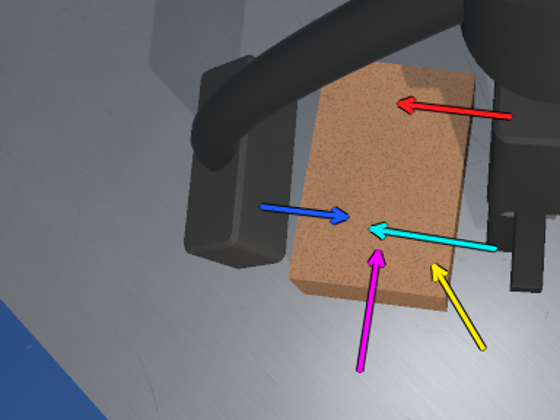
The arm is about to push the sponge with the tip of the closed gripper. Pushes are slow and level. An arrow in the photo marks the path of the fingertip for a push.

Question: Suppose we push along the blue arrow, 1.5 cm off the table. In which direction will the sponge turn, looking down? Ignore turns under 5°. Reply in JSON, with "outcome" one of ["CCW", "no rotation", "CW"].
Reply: {"outcome": "CCW"}
